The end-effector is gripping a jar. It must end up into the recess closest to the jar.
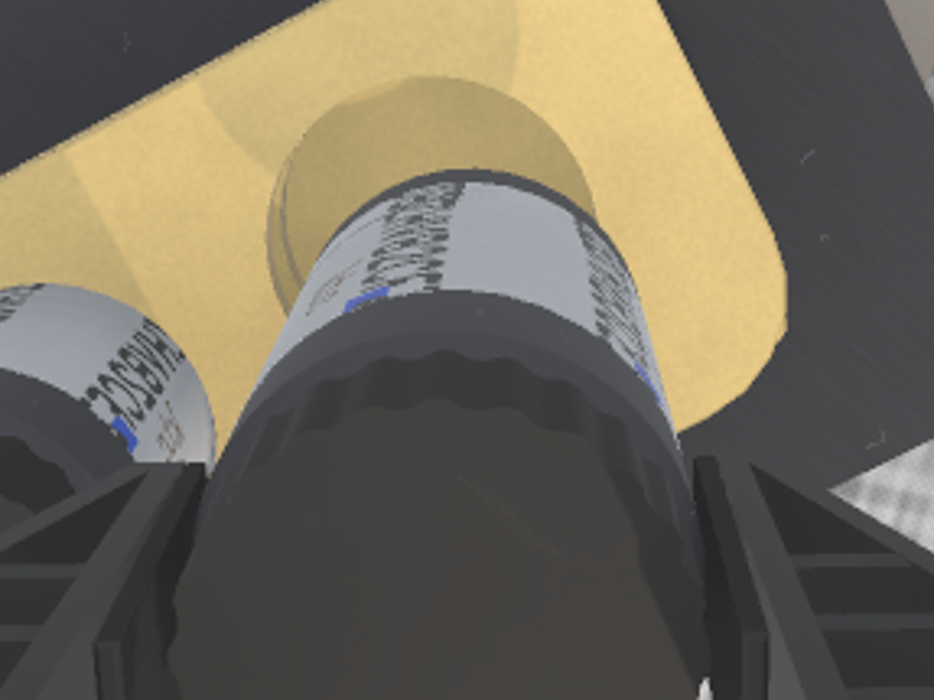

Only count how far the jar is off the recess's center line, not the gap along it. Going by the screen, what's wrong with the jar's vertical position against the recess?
It's low

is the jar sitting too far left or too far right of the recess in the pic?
too far right

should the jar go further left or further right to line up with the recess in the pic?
further left

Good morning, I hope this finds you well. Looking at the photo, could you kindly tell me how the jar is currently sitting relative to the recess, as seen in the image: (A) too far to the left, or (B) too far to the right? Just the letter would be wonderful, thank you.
B
